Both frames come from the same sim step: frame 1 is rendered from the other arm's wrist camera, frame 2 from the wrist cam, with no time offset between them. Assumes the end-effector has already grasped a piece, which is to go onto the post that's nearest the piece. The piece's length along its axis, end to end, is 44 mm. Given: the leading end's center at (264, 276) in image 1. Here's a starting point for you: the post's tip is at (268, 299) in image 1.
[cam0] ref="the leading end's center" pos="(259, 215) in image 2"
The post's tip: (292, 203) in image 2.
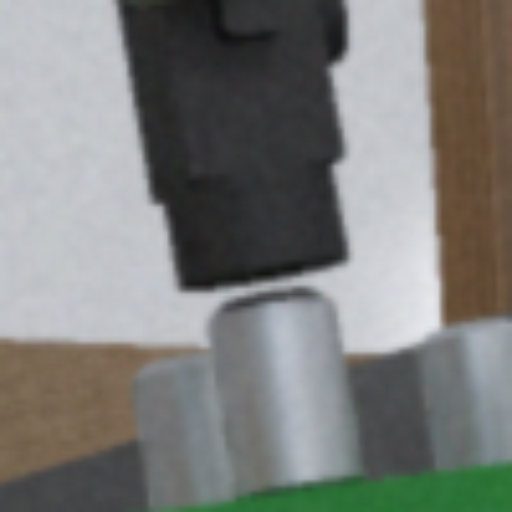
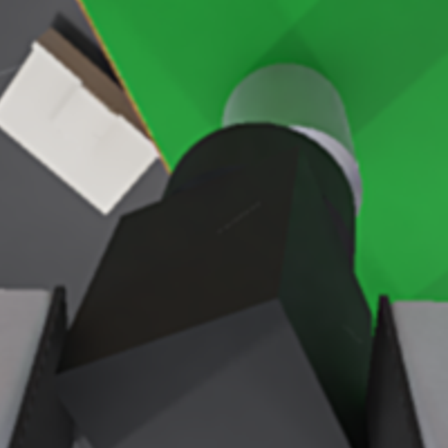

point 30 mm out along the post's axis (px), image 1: (232, 85)
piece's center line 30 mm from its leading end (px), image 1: (224, 55)
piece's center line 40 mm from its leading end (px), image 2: (219, 411)
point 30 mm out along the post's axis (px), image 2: (305, 334)
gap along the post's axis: 2.5 mm
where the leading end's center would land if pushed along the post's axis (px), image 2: (259, 206)
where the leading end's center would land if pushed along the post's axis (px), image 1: (267, 294)

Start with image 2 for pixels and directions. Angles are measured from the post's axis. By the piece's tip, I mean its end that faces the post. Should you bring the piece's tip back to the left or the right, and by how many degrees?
The left, 6°

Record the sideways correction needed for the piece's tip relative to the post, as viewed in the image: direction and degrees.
Left, 6°

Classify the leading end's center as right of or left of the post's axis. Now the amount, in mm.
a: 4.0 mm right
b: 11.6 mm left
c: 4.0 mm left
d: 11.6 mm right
c

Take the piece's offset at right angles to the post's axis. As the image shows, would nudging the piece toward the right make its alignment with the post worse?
No
